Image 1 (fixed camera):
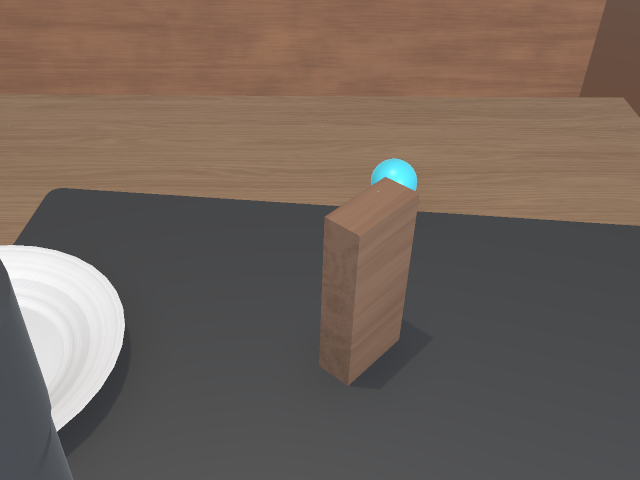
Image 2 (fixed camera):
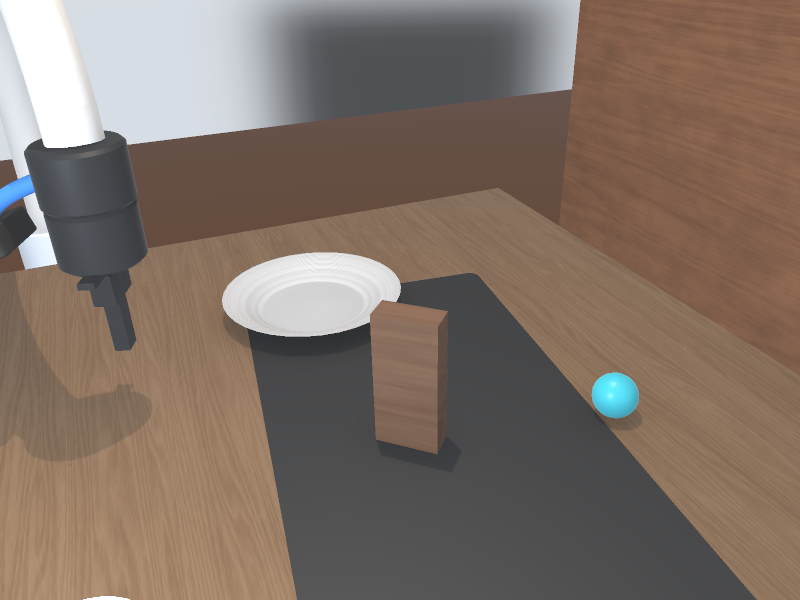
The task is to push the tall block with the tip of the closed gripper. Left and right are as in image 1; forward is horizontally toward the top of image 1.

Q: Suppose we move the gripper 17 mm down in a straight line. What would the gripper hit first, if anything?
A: Nothing
